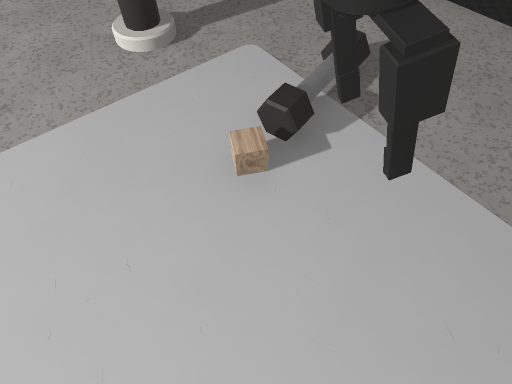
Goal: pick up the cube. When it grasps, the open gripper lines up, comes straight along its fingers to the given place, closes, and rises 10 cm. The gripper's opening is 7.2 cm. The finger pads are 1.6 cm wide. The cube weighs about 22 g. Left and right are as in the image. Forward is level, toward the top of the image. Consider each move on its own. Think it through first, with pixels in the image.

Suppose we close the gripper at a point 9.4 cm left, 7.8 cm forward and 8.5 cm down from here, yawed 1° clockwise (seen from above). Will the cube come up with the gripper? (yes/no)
Open fingertips: (240, 116) and (255, 164)
Their height above the table: 2.1 cm
Way in: clear.
The fingers overlap it by 1.5 cm from their tips.
Width at the pads: 3.3 cm
Once gripped, the pads press on it head-on.
Weight: about 22 g
Center of mass: (248, 151)
The pads can hold that.
Answer: yes

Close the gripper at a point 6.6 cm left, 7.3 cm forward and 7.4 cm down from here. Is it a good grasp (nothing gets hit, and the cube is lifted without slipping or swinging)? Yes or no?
Open fingertips: (265, 111) and (285, 160)
Their height above the table: 3.2 cm
Way in: a finger hits the dumbbell at (266, 99).
Answer: No

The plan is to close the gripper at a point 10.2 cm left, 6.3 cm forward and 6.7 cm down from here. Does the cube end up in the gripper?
Open fingertips: (230, 113) and (246, 163)
Their height above the table: 3.9 cm
Way in: clear.
Between the pads: nothing. They close 0.3 cm short of it.
Answer: No.
